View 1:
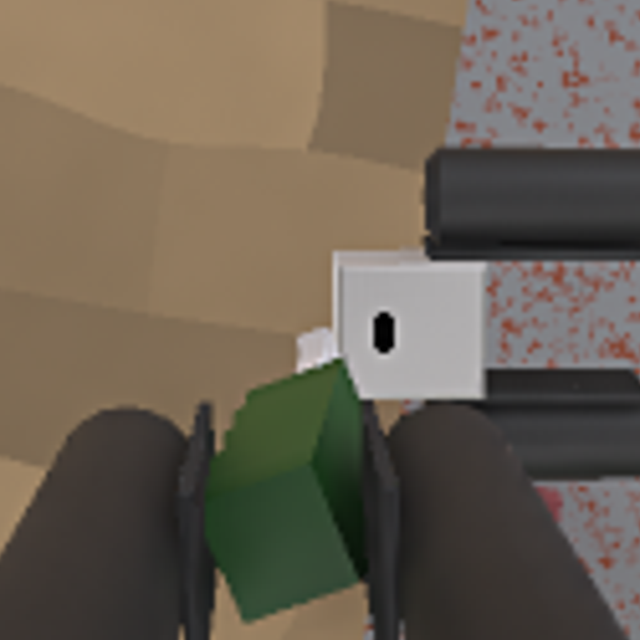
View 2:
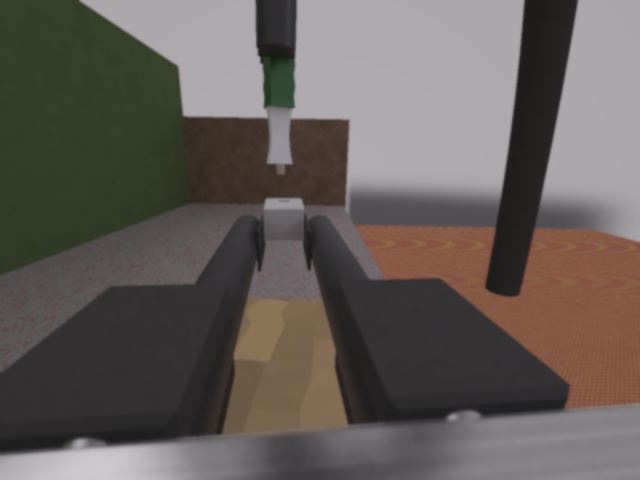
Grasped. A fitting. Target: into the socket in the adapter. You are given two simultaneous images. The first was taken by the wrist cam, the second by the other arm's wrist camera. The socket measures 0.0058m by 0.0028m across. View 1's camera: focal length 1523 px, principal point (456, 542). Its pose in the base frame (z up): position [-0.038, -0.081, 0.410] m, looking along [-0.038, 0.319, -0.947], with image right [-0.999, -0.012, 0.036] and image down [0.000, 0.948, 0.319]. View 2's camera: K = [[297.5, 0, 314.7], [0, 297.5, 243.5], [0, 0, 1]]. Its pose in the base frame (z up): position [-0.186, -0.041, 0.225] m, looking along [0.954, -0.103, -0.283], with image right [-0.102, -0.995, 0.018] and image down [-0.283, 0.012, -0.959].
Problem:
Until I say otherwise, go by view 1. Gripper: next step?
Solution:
Swing the fitting's back end 6° to the right, pivoting on its leading end. Turn it 21° clockwise, as seen from its back end. Move the fitting 7.4 mm to the right and 2.1 mm toward the top of the picture. Then push it straight in.
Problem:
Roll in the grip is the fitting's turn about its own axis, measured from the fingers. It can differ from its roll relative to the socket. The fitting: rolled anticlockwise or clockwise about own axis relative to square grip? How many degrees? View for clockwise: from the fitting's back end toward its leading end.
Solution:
Hard to tell from this view: probably between 13° anticlockwise and 45° anticlockwise. A closer look or another angle would help.
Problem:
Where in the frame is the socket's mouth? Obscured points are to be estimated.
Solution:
(383, 332)
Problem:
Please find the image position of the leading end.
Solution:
(333, 367)
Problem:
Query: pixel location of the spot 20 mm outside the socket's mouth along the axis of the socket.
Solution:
(395, 362)
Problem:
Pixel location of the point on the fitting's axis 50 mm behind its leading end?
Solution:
(300, 472)
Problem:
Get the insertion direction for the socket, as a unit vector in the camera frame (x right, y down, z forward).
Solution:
[-0.12, -0.32, 0.94]
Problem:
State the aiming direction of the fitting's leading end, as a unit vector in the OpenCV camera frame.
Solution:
[-0.01, -0.31, 0.95]
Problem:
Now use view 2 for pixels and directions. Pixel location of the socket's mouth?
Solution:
(284, 200)
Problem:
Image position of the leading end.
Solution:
(279, 174)
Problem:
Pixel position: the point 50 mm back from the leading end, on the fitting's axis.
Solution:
(278, 64)
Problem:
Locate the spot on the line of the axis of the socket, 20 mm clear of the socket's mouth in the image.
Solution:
(283, 159)
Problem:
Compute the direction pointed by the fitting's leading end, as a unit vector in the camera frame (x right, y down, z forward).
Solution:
[-0.02, 0.97, 0.26]
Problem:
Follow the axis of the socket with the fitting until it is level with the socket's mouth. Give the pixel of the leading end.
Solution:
(280, 197)
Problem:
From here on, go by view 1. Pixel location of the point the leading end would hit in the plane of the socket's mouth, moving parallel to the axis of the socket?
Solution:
(329, 349)
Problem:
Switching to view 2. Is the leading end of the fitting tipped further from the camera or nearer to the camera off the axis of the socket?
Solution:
Nearer
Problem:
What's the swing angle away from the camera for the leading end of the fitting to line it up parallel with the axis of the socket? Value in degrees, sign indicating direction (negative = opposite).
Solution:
6
